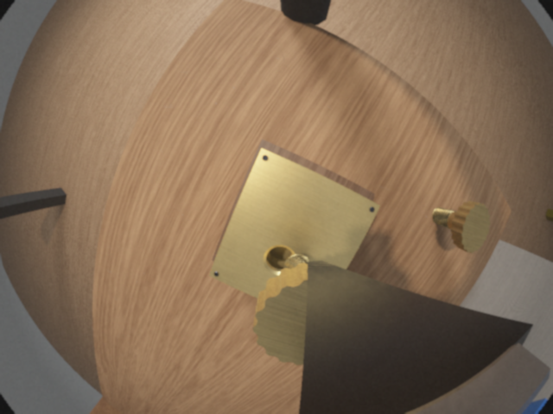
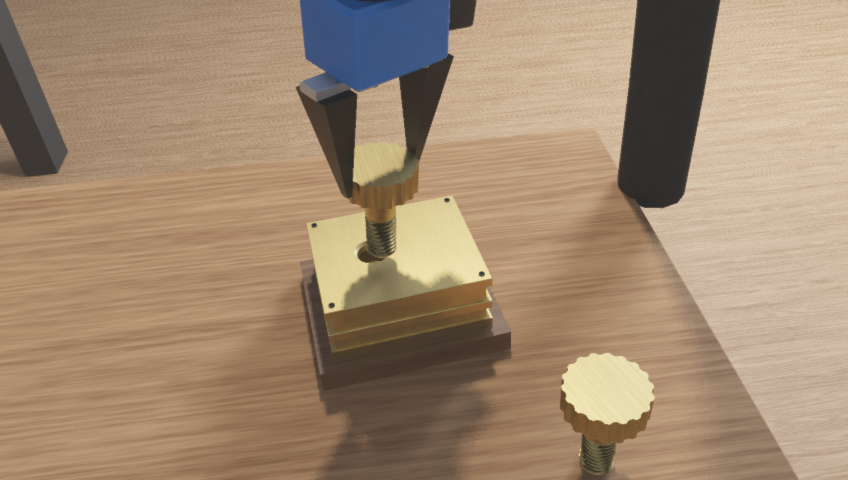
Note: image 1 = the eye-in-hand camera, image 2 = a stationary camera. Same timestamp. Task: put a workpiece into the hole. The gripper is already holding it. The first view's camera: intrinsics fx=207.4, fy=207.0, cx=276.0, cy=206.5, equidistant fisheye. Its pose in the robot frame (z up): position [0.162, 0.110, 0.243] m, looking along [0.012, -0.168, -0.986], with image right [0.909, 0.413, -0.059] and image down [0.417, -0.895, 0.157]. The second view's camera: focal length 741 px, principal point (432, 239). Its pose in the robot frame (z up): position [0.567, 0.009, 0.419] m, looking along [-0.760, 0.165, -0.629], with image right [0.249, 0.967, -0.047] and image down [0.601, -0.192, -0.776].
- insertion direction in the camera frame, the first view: [0.06, -0.16, 0.99]
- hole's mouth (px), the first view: (279, 260)
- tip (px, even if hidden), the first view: (297, 266)
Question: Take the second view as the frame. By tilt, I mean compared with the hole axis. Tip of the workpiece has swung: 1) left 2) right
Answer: 1
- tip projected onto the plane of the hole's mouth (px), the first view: (297, 260)
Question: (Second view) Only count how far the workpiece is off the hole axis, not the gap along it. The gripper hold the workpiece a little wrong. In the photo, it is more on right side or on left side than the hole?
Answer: Right side
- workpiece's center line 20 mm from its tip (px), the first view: (300, 279)
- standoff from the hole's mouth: 10.2 mm
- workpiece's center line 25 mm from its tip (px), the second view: (380, 218)
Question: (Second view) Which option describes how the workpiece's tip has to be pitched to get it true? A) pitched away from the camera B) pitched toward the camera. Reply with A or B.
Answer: B
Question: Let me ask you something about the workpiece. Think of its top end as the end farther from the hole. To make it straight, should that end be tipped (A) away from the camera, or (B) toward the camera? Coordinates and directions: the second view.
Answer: A
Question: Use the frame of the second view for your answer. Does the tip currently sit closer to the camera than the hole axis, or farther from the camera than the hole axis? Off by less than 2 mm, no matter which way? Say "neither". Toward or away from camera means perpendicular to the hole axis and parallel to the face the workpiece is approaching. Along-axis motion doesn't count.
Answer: closer
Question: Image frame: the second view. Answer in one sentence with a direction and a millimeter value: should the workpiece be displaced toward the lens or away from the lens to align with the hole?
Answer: It should be displaced 11.0 mm away from the lens.
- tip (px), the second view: (381, 248)
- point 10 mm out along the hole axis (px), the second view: (370, 239)
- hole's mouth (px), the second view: (372, 251)
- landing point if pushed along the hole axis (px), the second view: (383, 260)
